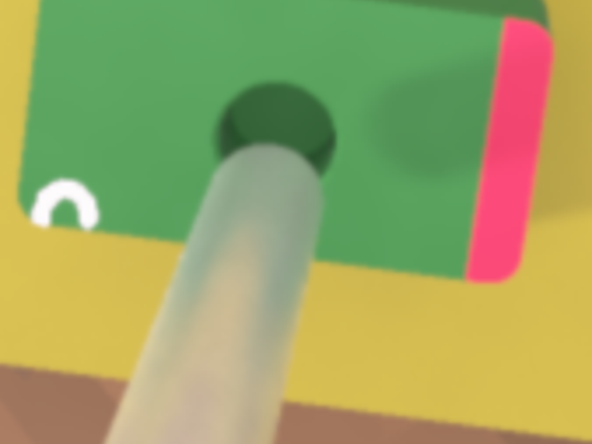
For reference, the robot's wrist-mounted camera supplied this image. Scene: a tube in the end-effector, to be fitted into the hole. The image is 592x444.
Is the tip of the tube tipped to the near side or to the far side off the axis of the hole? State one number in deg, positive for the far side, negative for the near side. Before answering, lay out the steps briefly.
Tip at [265, 201]
30 mm back along its center line: [227, 326]
If it were straight, that would be at [228, 351]
The difference has a component of 24.2 px to the near side
At about 10.5 px/mm, that's 24.2 / 10.5 = 2.3 mm
Its tail end leans asin(2.3 / 30) = 4° that way, so its tip points to the far side
So: 4

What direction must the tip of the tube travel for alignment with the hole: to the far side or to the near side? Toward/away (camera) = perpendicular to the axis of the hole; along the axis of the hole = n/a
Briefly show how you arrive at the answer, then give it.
Tip at [265, 201], hole at [276, 142]
Gap along the axis ≈ 10.3 mm
Pushed straight in, it lands at [275, 160]
Its miss has a component of 18.4 px to the far side
Scale that way ≈ 8.43 px/mm
Offset = 18.4 / 8.43 = 2.2 mm
So: Near side

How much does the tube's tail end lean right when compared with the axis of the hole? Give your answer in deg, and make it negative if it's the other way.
-1

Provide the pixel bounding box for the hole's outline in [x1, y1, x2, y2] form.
[217, 85, 336, 198]

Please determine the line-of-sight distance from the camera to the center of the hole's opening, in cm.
20.0 cm

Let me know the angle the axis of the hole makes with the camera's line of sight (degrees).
24°
